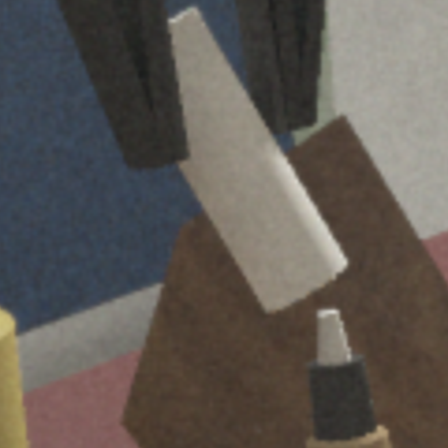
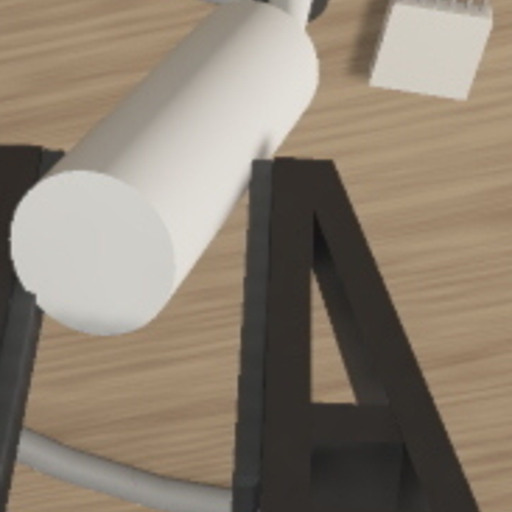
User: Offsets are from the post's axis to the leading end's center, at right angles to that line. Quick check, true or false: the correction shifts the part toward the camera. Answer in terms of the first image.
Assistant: False
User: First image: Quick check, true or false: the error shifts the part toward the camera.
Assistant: True
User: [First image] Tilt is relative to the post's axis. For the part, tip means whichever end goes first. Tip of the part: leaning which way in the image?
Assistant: Right
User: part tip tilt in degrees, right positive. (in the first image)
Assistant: 22
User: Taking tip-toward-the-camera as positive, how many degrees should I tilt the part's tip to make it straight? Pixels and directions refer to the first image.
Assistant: -3 degrees
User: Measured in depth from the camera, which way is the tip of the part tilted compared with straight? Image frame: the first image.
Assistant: Toward the camera
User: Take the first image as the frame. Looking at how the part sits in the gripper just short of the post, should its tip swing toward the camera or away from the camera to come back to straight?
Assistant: Its tip should swing 3° away from the camera.
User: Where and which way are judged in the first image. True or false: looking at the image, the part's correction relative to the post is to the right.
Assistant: True
